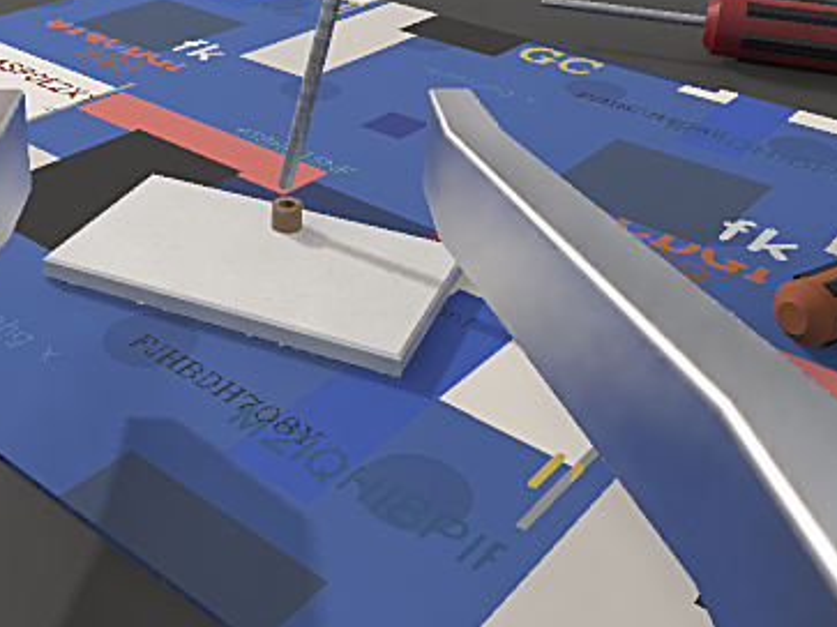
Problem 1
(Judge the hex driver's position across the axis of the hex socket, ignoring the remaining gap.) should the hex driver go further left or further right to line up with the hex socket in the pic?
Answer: further right

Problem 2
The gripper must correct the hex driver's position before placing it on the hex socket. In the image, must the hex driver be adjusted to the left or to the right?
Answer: To the right

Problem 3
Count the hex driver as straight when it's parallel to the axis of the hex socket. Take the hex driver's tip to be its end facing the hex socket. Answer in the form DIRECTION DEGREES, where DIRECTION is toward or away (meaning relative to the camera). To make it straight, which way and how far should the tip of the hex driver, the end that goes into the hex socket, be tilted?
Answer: away 7

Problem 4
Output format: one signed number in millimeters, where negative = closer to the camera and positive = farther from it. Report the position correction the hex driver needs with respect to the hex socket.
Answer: -1.9

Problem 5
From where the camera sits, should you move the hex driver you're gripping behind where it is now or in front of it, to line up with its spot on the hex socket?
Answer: In front

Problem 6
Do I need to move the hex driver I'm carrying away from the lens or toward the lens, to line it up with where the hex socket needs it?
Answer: I need to move it toward the lens.

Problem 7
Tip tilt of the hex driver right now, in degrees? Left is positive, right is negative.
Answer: +12°

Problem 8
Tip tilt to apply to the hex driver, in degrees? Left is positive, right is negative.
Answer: -12°
